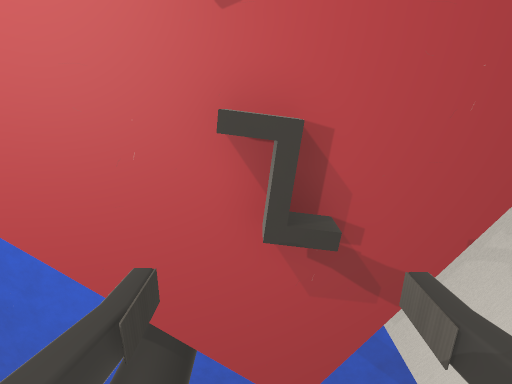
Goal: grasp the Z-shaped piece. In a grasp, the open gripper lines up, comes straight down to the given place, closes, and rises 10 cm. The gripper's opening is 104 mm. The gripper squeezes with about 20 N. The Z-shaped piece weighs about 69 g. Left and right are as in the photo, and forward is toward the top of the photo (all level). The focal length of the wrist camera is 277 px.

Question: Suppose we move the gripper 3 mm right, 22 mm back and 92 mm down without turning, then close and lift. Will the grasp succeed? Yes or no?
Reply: No

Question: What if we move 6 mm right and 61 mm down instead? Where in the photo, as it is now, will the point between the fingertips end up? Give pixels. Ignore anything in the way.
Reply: (282, 227)

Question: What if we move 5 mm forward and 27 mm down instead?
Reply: (276, 246)

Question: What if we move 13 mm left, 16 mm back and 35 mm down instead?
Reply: (251, 273)

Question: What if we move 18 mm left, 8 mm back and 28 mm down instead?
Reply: (241, 267)

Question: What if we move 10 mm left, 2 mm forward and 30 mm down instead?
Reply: (256, 249)

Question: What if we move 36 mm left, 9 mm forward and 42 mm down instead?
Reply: (211, 226)

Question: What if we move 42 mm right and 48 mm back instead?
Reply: (365, 373)
